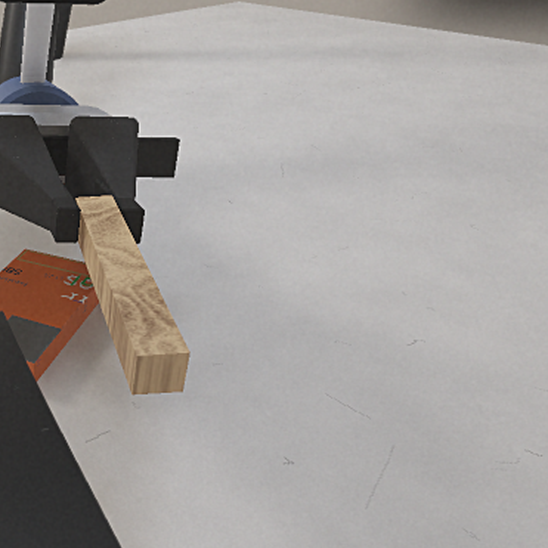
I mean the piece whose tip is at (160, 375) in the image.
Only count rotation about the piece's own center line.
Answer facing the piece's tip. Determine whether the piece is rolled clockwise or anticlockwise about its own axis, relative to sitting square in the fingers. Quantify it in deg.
Anticlockwise, 5°
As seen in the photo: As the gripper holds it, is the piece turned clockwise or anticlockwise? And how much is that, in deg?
Anticlockwise, 5°
